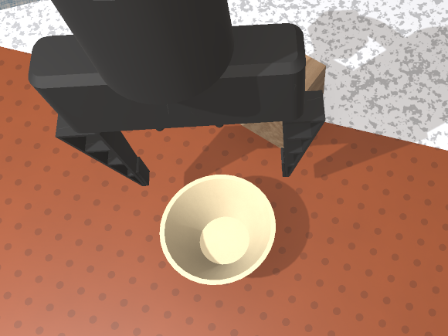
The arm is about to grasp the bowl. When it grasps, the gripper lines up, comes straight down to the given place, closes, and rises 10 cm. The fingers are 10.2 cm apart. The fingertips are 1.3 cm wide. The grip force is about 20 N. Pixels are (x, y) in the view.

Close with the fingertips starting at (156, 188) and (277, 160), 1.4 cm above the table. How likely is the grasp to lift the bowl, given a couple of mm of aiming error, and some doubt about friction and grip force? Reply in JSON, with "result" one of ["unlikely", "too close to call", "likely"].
{"result": "unlikely"}
